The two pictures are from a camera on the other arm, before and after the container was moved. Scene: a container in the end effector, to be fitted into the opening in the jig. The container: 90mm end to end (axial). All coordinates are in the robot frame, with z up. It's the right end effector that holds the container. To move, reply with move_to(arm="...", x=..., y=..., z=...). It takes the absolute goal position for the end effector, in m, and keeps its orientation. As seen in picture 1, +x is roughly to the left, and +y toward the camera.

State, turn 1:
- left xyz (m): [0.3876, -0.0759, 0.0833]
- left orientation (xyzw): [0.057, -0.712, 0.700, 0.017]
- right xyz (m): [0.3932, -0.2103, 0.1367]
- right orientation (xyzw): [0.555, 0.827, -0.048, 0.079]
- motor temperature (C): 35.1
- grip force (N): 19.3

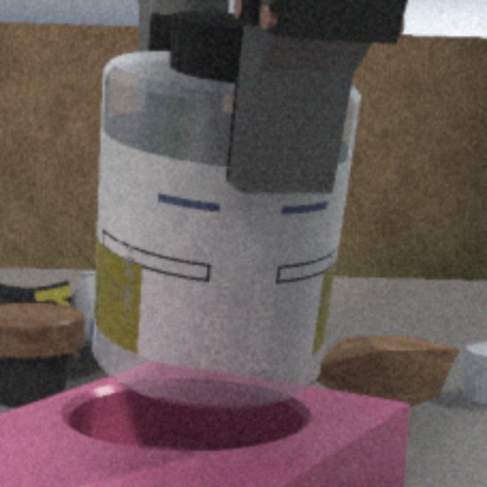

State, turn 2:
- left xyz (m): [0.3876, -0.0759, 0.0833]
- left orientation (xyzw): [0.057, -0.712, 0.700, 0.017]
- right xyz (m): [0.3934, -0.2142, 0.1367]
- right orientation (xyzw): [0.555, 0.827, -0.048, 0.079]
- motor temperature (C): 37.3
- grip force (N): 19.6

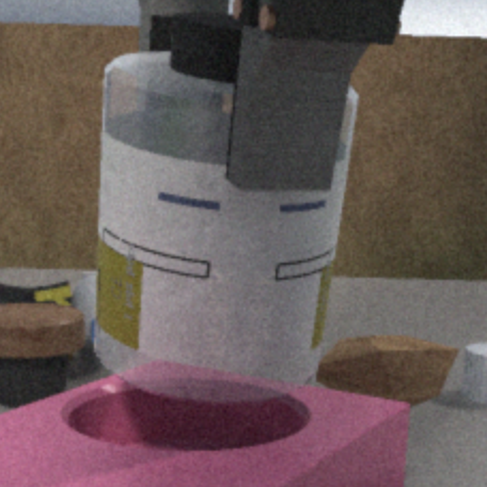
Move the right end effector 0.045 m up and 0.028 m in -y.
move_to(arm="right", x=0.3934, y=-0.2422, z=0.1817)
